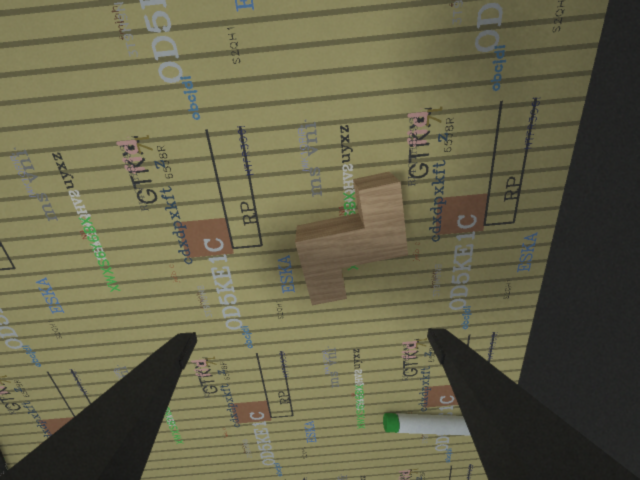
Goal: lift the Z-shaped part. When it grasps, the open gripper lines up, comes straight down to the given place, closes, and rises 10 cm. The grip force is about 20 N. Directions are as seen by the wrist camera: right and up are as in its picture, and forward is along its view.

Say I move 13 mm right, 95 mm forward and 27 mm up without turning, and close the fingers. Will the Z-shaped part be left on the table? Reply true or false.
false

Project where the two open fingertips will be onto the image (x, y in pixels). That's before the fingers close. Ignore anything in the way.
[262, 262] and [402, 260]

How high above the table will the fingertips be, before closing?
2 mm
